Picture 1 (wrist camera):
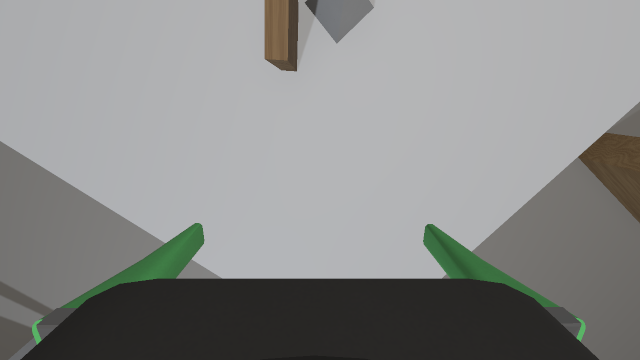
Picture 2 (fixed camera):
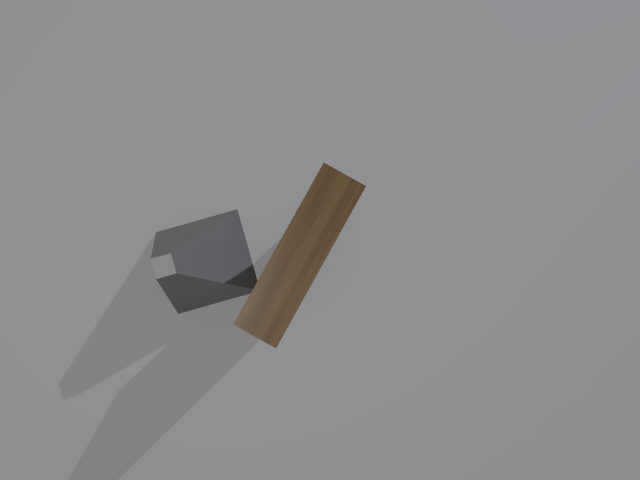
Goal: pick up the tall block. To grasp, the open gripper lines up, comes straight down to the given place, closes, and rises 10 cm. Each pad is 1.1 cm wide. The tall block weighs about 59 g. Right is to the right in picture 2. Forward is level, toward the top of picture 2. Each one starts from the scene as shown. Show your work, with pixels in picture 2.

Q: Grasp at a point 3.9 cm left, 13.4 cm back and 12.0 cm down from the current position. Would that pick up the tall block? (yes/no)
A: Open fingertips: (156, 249) and (388, 368)
Their height above the table: 7.8 cm
Way in: clear.
The fingers overlap it by 2.1 cm from their tips.
Width at the pads: 1.6 cm
Once gripped, the pads press on it head-on.
Weight: about 59 g
Center of mass: (305, 253), 2.4 cm horizontally from the middle of where it's gripped
The pads can hold that.
Answer: yes

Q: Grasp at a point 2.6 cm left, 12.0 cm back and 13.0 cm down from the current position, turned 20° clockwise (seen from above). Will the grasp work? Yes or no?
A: Open fingertips: (223, 181) and (389, 359)
Their height above the table: 6.7 cm
Way in: clear.
The fingers overlap it by 3.2 cm from their tips.
Width at the pads: 2.0 cm
Once gripped, the pads press on it head-on.
Weight: about 59 g
Center of mass: (305, 253), 0.4 cm horizontally from the middle of where it's gripped
The pads can hold that.
Answer: Yes

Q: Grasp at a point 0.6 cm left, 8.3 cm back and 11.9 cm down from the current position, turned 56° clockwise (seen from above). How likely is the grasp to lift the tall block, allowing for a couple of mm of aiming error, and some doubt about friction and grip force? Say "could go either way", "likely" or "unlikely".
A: Open fingertips: (341, 48) and (375, 305)
Their height above the table: 7.8 cm
Way in: clear.
The fingers overlap it by 2.1 cm from their tips.
They only catch its edge, so the first finger pushes it aside.
Answer: unlikely

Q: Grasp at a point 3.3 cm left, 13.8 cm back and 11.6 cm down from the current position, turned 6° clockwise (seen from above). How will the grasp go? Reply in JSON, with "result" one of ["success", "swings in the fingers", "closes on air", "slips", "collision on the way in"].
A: Open fingertips: (173, 249) and (400, 392)
Their height above the table: 8.2 cm
Way in: clear.
The fingers overlap it by 1.7 cm from their tips.
Width at the pads: 1.7 cm
Once gripped, the pads press on it head-on.
Weight: about 59 g
Center of mass: (305, 253), 2.4 cm horizontally from the middle of where it's gripped
The pads can hold that.
Answer: {"result": "success"}
